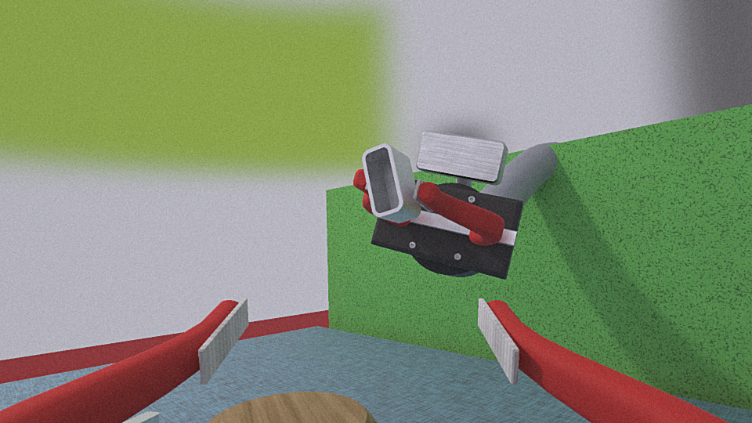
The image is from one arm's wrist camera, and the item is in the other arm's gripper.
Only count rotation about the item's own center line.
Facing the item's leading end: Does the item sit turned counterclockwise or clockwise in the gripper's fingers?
counterclockwise
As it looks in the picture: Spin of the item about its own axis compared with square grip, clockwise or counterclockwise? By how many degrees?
counterclockwise, 28 degrees
